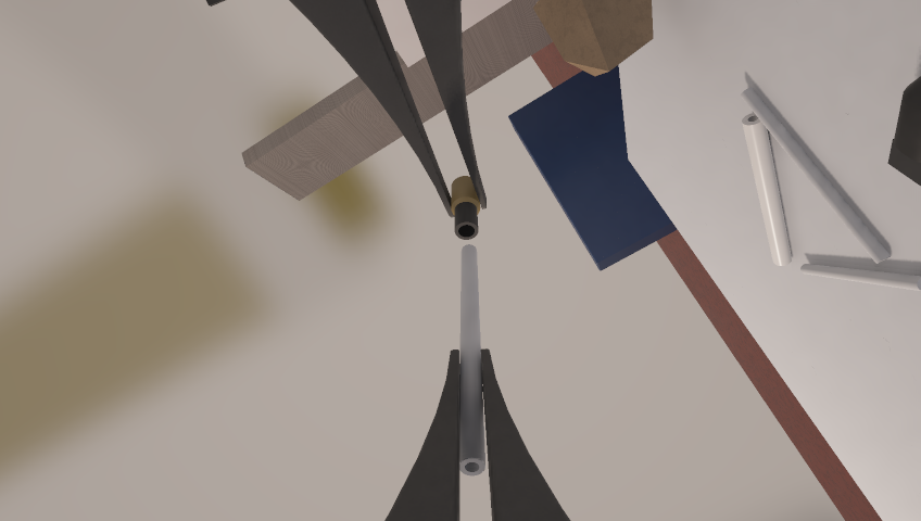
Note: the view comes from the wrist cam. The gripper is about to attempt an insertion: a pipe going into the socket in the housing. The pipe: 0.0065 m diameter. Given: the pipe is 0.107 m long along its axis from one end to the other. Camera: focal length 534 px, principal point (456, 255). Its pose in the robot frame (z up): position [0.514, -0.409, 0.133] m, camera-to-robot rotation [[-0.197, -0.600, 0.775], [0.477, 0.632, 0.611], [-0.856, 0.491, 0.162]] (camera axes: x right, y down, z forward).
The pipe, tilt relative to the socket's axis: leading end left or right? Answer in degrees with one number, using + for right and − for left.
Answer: 1
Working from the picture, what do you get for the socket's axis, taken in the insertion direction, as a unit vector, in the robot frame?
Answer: [0.98, 0.00, -0.21]
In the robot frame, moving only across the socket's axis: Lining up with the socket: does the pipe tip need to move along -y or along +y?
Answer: +y
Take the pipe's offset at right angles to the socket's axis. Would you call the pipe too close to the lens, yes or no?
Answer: Yes
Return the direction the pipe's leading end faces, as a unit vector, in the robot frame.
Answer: [0.97, 0.23, -0.11]
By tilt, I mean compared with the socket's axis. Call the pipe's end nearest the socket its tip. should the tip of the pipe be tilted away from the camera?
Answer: no
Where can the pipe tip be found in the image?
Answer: (469, 251)
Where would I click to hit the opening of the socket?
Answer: (466, 231)
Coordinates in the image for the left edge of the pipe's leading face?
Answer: (461, 251)
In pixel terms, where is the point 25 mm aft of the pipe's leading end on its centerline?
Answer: (469, 283)
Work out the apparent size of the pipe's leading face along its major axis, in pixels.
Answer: 16
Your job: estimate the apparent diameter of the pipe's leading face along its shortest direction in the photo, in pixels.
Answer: 14
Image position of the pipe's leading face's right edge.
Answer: (477, 251)
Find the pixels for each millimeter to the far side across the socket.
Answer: 1.7
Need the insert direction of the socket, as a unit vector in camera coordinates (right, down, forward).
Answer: [-0.01, -0.69, 0.72]
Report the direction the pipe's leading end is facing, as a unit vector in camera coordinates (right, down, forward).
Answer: [0.01, -0.49, 0.87]
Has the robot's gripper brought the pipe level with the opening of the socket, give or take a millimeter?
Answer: no
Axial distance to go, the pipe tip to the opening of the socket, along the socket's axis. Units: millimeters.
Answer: 15.5 mm
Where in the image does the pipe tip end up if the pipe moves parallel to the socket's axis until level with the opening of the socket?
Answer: (468, 226)
